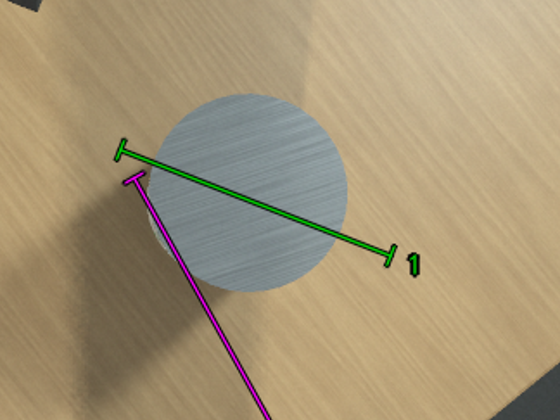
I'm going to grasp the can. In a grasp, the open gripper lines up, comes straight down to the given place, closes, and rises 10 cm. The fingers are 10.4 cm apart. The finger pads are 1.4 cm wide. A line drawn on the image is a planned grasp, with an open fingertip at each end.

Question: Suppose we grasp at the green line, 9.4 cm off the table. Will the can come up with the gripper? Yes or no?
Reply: Yes
